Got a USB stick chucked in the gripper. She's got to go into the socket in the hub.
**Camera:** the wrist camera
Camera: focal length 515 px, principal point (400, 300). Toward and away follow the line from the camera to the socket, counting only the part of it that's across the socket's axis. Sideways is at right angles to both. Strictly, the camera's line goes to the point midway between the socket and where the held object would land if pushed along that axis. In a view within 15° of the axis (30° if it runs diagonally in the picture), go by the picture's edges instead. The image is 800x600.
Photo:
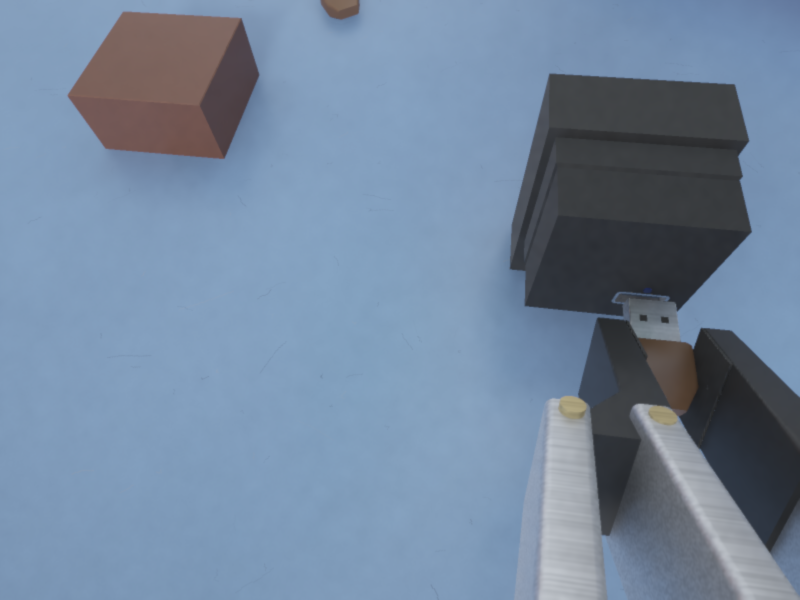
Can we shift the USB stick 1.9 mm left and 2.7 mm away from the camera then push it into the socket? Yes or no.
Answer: Yes. It's already straight, so go ahead.

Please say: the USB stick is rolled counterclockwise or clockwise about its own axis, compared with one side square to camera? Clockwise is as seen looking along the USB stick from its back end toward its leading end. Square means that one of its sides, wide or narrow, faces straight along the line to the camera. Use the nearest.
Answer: clockwise

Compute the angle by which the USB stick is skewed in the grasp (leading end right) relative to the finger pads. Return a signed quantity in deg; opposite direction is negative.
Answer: 0

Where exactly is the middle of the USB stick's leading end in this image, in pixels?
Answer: (648, 303)

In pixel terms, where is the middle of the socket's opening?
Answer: (640, 299)

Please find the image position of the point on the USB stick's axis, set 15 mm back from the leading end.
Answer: (654, 356)

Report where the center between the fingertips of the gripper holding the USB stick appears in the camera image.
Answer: (651, 364)

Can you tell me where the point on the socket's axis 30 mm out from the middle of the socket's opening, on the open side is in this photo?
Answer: (650, 406)

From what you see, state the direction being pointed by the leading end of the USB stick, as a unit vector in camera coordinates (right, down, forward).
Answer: [0.13, -0.87, 0.47]

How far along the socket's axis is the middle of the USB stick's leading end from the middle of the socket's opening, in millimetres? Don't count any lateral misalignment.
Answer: 2.9 mm

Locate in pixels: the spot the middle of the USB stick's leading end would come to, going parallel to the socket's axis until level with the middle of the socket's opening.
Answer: (647, 293)

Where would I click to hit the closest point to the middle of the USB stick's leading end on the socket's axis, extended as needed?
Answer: (640, 308)

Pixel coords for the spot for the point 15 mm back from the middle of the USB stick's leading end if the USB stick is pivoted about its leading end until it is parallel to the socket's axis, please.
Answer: (653, 355)
